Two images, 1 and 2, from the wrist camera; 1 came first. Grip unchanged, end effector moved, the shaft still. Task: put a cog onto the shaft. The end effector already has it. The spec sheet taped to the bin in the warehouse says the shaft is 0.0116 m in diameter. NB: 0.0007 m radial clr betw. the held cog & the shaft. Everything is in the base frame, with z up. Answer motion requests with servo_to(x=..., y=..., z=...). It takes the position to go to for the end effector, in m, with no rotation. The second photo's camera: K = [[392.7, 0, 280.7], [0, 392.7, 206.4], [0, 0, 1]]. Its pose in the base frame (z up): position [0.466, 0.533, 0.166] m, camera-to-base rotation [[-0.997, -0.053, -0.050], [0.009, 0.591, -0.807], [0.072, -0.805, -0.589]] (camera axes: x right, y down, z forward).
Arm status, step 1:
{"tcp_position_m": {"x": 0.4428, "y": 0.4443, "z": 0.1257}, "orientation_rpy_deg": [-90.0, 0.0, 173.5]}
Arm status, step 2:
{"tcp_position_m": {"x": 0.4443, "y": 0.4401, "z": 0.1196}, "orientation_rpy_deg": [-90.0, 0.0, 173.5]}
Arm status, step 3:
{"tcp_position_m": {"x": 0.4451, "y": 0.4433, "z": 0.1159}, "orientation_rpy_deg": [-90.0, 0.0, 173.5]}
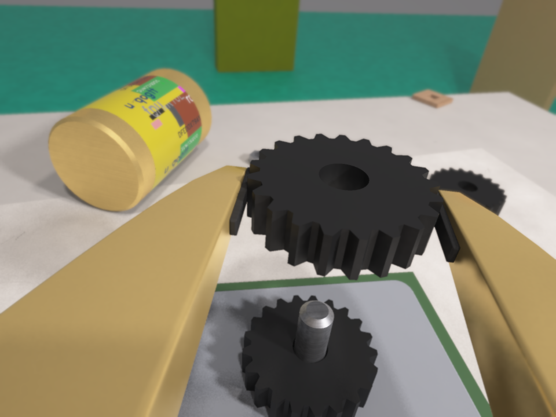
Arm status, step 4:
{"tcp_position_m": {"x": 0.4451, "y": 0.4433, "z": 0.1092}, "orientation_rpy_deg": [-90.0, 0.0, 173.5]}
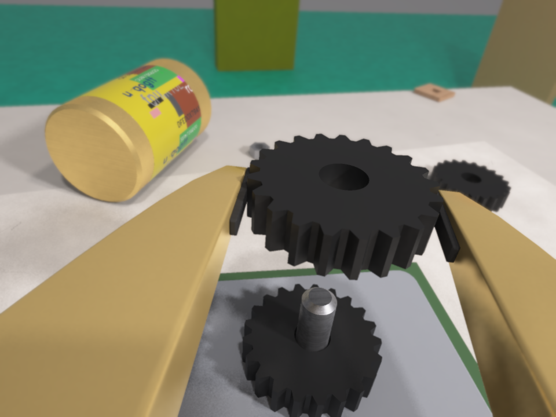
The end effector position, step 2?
{"x": 0.4443, "y": 0.4401, "z": 0.1196}
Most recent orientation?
[-90.0, 0.0, 173.5]
